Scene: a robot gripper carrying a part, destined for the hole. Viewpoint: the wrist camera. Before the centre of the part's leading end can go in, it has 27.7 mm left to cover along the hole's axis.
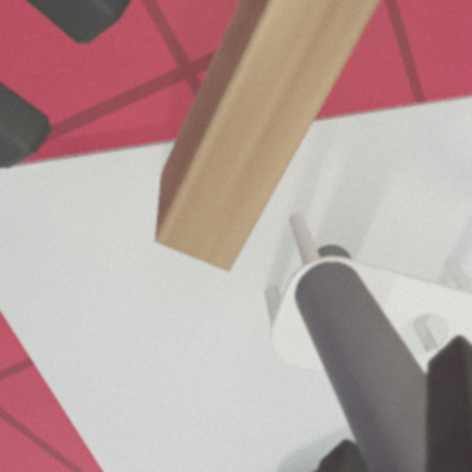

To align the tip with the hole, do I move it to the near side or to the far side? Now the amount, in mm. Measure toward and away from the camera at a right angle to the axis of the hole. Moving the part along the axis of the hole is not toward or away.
Far side, 48 mm
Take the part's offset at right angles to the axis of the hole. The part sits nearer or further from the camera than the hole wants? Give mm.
Nearer, 48 mm.
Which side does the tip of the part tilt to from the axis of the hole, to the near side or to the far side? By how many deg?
Far side, 2.2°
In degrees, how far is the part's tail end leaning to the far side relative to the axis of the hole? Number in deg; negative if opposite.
-2.2
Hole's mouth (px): (425, 335)
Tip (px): (329, 293)
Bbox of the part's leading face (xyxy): [294, 260, 362, 323]
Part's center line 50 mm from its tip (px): (414, 447)
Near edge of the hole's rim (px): (418, 318)
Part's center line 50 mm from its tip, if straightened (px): (391, 468)
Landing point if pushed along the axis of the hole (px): (308, 234)
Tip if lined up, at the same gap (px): (457, 395)
